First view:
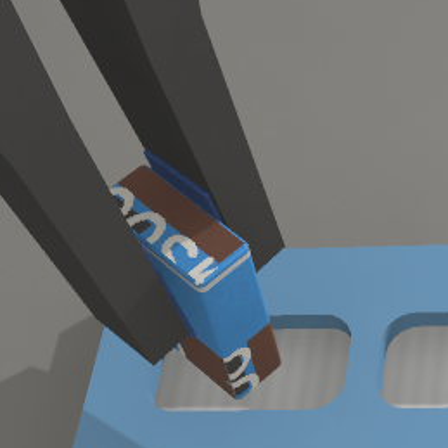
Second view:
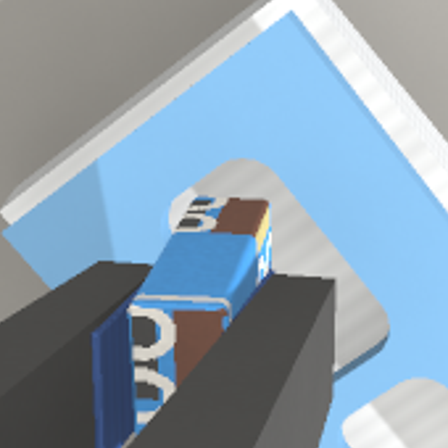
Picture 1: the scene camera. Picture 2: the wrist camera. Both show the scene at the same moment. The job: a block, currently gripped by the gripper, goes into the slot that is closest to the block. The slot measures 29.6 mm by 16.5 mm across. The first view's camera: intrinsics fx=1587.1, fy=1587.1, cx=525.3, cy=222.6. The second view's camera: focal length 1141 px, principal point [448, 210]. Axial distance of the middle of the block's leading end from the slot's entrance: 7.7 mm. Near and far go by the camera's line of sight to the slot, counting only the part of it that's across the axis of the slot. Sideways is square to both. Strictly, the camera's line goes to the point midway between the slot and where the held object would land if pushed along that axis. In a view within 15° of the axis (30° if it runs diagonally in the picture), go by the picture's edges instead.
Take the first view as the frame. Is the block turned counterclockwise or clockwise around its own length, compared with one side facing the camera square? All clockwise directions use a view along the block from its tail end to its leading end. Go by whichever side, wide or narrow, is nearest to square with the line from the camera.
Counterclockwise
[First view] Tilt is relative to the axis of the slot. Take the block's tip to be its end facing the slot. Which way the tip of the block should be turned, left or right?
It should be turned to the right.
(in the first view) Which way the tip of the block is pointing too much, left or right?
It points too much to the left.
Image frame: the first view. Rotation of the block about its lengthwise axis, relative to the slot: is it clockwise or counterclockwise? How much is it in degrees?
Clockwise, 39°
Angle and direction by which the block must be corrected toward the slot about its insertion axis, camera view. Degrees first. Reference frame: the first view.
39° counterclockwise
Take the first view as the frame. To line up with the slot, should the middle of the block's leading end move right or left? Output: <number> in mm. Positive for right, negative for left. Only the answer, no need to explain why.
4
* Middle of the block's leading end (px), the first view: [211, 341]
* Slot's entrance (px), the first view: [249, 362]
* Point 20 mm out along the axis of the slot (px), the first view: [213, 281]
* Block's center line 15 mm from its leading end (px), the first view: [189, 278]
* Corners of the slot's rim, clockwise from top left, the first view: [163, 317], [354, 313], [341, 409], [141, 411]
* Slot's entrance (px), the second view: [275, 279]
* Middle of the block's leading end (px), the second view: [233, 287]
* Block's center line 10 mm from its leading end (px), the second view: [217, 327]
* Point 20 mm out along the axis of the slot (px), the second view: [238, 350]
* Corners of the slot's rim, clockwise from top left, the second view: [143, 221], [250, 142], [405, 335], [299, 406]
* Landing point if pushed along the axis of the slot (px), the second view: [248, 263]
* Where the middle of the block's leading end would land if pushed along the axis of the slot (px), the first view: [225, 370]
